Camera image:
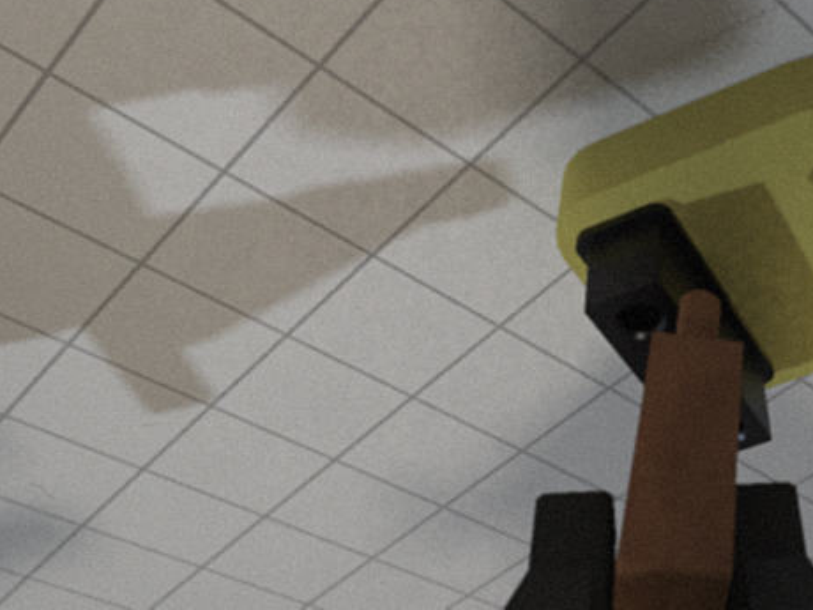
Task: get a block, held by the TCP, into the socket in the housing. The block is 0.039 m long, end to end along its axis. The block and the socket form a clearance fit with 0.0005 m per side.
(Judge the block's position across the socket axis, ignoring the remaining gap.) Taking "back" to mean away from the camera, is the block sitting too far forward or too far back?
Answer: too far forward

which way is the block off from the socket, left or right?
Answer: right

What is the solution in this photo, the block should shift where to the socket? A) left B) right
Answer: A

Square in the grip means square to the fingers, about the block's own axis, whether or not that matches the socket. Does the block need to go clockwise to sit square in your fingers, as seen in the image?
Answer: No

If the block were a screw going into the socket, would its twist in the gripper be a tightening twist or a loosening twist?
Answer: It would be a tightening twist of 5 degrees.

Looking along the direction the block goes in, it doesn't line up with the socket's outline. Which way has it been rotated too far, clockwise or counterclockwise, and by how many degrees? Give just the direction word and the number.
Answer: clockwise 30

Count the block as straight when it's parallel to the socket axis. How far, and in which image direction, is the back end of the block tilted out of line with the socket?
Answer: 8° to the left

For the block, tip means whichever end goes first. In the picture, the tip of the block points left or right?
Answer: right
